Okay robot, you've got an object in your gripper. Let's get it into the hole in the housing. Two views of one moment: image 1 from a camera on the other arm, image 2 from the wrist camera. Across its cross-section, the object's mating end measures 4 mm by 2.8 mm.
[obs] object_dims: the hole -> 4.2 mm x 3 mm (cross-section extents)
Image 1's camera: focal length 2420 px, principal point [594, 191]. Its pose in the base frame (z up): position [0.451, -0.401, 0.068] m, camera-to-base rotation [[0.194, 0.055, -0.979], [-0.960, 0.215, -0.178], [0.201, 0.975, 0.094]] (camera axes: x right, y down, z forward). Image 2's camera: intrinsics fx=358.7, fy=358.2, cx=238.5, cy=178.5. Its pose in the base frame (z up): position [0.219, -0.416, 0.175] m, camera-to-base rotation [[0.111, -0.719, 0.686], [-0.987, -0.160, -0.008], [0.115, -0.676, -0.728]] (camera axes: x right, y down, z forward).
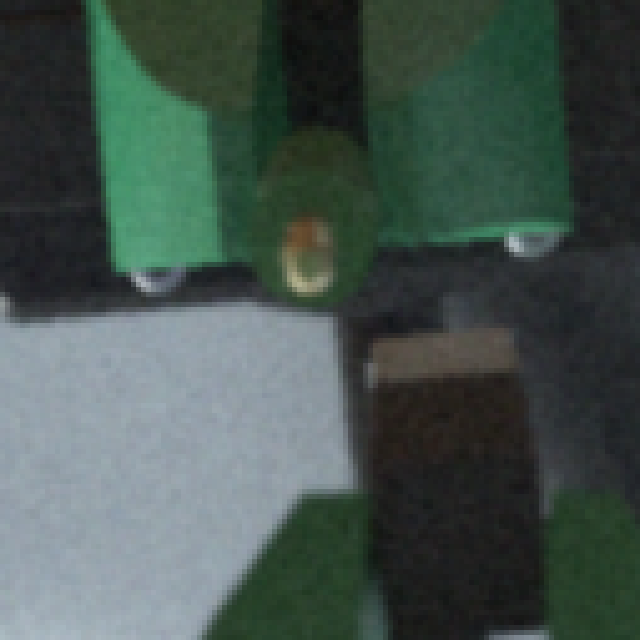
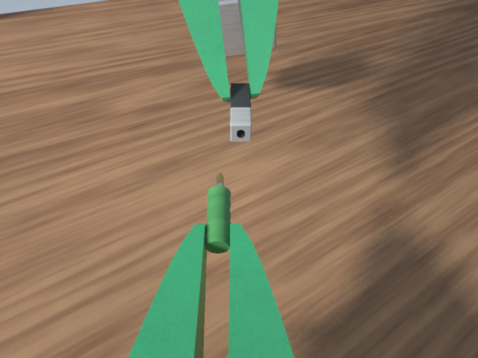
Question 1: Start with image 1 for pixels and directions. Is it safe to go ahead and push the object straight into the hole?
Not yet. Move the object 8.0 mm right and 5.3 mm down in the image. Then slide it straight in.
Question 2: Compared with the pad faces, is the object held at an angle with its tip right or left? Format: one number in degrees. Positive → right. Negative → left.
0
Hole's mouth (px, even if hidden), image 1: [448, 410]
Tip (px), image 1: [307, 265]
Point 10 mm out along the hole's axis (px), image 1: [444, 366]
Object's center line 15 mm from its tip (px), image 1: [314, 219]
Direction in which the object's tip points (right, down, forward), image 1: [0.09, 0.17, -0.98]
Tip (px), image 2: [219, 174]
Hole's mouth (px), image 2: [240, 133]
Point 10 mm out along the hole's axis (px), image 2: [241, 154]
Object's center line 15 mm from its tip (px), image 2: [218, 210]
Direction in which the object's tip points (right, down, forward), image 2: [-0.01, -0.79, 0.61]
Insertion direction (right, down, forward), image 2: [-0.01, -0.79, 0.61]
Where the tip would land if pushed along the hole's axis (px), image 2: [220, 145]
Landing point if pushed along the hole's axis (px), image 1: [299, 318]
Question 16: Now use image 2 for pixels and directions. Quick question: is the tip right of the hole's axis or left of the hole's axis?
Left
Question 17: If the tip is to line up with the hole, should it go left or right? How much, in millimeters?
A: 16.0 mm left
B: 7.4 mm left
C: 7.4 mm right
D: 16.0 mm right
C
